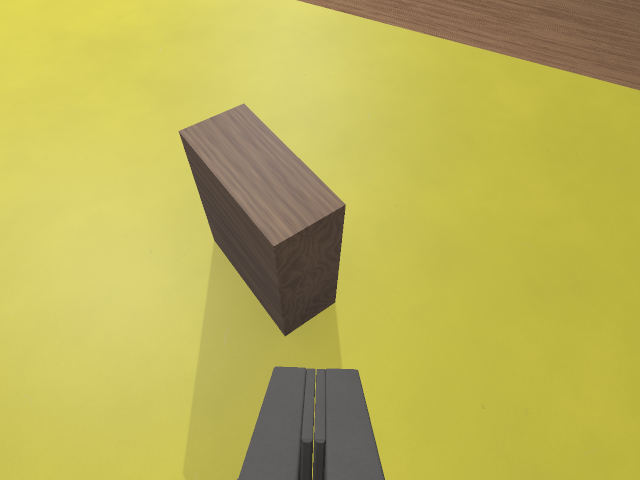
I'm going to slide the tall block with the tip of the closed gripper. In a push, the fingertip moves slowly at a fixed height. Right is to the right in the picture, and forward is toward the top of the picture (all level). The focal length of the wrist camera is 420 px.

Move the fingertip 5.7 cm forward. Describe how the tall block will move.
It slides, and turns counterclockwise by about 10° (seen from above).

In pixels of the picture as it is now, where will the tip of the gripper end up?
(316, 231)

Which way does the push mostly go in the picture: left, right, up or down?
up

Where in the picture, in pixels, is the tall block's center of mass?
(265, 226)

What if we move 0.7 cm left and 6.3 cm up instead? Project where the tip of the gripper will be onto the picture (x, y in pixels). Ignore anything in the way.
(274, 286)

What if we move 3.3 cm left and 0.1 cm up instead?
(192, 396)
